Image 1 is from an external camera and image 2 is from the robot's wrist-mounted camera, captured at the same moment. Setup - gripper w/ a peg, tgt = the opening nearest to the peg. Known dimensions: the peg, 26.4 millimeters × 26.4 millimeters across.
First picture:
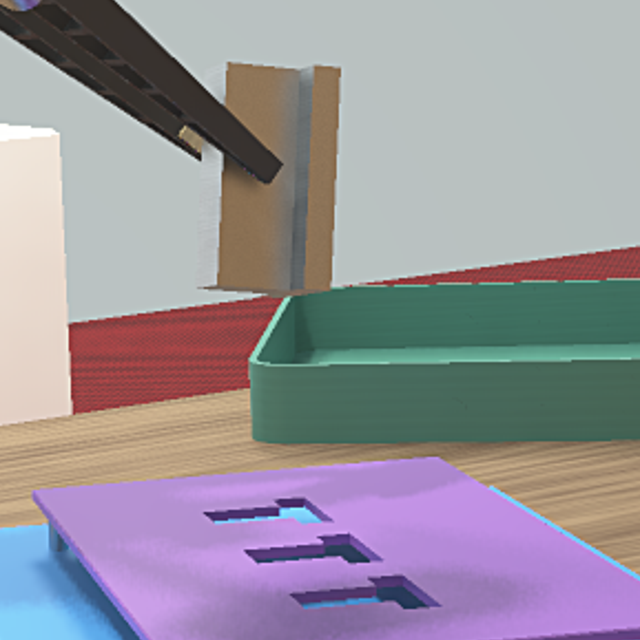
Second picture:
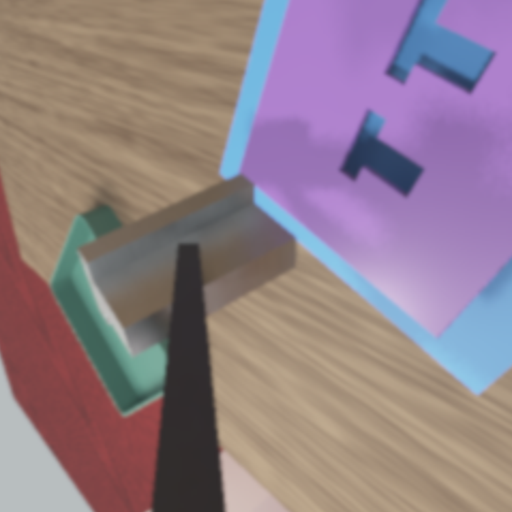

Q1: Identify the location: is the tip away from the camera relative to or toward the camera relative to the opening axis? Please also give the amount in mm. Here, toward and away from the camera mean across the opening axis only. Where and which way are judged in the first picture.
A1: away, 7 mm

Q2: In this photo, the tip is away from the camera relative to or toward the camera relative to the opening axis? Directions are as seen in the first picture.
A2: away

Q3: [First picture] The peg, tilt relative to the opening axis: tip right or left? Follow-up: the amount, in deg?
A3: left, 4 degrees

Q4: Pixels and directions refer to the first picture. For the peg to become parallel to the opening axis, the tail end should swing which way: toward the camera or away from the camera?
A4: toward

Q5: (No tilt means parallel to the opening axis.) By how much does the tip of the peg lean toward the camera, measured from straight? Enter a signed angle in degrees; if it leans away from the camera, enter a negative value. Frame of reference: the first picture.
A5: 14°

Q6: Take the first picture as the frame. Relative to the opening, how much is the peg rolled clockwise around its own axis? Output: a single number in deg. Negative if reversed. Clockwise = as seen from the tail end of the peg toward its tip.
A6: -11
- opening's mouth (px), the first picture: [264, 513]
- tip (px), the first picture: [256, 290]
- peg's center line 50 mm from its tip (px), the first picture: [265, 84]
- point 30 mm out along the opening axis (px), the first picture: [260, 392]
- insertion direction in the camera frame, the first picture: [0.06, 0.97, 0.22]
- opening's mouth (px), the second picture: [382, 161]
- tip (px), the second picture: [267, 228]
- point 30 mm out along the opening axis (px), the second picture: [329, 188]
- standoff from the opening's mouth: 54 mm
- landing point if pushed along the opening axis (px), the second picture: [370, 175]
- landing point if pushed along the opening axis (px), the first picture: [262, 506]

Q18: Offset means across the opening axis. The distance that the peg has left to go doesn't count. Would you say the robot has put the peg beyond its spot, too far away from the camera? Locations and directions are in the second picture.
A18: Yes
